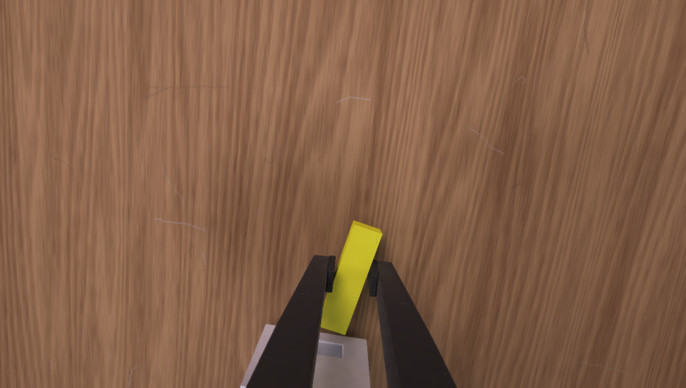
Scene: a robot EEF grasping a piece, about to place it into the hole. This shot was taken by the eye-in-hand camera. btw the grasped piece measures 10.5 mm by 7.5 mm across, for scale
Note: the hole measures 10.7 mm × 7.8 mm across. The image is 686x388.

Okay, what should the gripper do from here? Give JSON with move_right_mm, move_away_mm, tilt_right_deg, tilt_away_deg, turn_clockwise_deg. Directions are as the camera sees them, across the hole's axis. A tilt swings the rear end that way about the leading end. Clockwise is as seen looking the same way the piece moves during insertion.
{"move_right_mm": 0.0, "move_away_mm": -4.6, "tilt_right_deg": -10, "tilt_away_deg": -4, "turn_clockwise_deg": 0}
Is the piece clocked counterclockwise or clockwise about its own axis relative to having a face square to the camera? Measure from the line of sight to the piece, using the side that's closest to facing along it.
counterclockwise
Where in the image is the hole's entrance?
[327, 348]
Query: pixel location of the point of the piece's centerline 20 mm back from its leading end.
[349, 276]
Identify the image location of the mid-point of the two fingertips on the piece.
[351, 267]
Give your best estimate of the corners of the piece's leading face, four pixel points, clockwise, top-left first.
[318, 316], [344, 325], [345, 335], [317, 326]
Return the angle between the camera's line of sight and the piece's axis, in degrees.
64.6
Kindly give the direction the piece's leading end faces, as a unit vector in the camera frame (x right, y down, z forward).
[-0.33, 0.94, 0.12]
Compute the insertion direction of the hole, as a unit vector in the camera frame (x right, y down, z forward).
[-0.16, 0.97, 0.19]
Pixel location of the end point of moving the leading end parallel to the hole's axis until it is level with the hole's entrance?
[329, 341]
